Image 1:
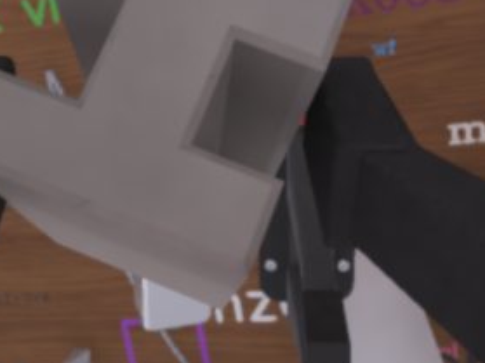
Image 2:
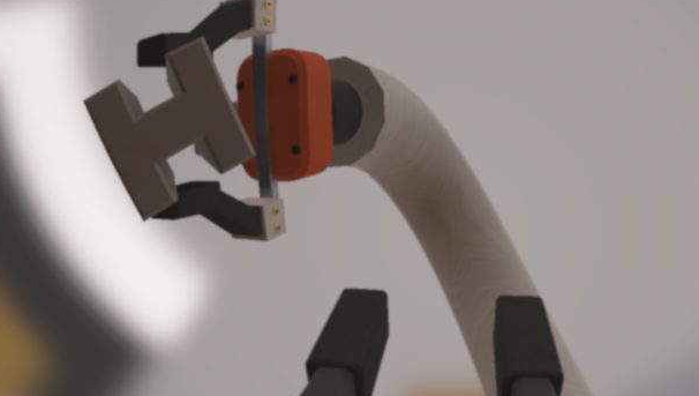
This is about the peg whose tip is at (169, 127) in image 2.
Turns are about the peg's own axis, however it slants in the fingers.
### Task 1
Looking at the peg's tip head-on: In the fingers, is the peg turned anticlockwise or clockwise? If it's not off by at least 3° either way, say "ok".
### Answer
Anticlockwise

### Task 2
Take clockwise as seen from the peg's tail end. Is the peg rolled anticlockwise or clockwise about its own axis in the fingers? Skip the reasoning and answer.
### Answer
Clockwise
